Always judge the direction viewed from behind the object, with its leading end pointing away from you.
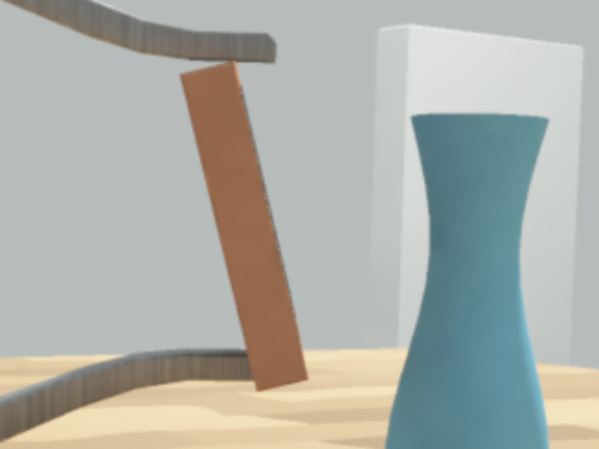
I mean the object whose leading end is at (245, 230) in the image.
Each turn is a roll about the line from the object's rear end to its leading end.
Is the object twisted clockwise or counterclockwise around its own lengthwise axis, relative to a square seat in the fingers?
clockwise
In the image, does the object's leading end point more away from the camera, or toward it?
toward
